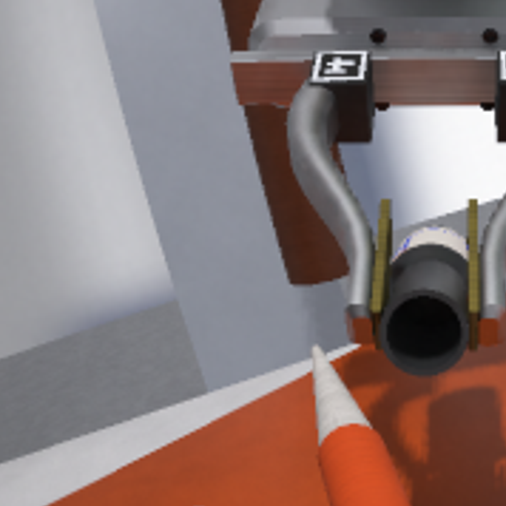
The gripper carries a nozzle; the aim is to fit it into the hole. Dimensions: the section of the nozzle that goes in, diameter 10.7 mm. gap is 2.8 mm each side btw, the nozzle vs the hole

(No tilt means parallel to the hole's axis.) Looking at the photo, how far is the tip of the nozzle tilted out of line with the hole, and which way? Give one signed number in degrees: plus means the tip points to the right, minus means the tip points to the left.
-16°
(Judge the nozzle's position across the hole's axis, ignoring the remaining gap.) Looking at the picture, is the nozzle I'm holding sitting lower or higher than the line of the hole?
lower
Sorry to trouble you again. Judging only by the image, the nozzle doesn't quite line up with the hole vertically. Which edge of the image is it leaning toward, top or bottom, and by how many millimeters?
Bottom, 3 mm
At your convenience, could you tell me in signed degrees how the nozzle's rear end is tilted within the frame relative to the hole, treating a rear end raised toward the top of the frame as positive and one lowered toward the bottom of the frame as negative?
-10°
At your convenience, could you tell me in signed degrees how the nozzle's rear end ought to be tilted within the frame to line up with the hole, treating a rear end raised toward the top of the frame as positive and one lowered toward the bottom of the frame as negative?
+10°
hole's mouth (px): [424, 333]
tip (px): [316, 350]
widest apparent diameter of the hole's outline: 76 px
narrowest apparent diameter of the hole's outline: 73 px
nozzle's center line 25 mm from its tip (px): [333, 400]
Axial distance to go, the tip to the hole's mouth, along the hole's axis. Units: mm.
Unclear from nearly end-on: probably 0 to 15 mm. A look from the side would settle it.
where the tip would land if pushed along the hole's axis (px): [318, 347]
